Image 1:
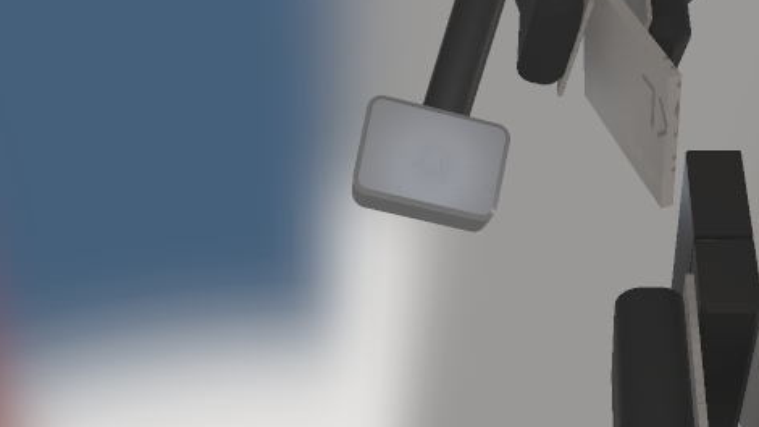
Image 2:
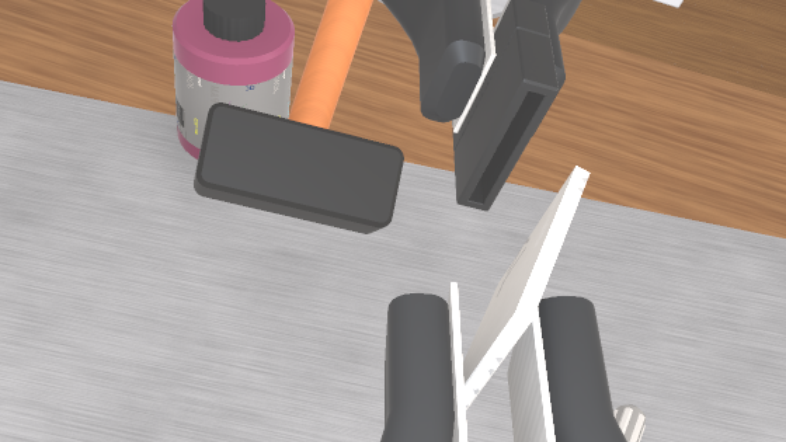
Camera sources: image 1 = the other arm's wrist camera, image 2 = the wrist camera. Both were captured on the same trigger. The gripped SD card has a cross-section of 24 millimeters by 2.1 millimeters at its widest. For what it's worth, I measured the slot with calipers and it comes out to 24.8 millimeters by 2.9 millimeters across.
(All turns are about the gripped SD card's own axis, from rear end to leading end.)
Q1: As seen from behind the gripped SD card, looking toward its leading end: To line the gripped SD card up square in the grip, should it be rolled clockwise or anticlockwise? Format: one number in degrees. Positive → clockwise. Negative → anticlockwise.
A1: -19
